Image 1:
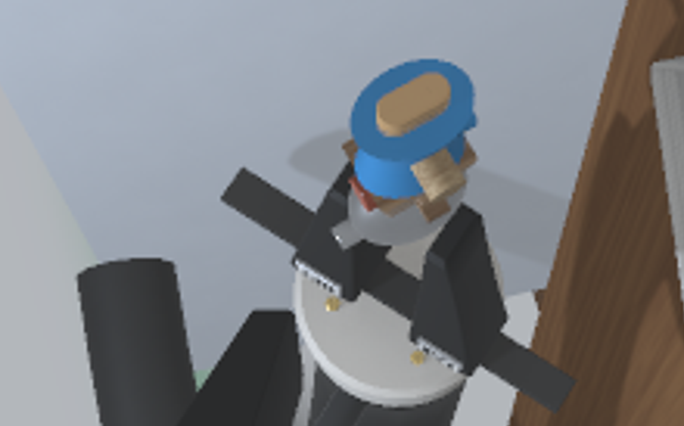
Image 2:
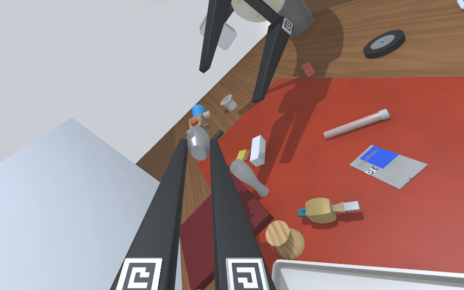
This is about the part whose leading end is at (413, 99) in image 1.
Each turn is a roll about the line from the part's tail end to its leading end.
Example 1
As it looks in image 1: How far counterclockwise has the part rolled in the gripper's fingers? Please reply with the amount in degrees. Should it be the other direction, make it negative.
-26
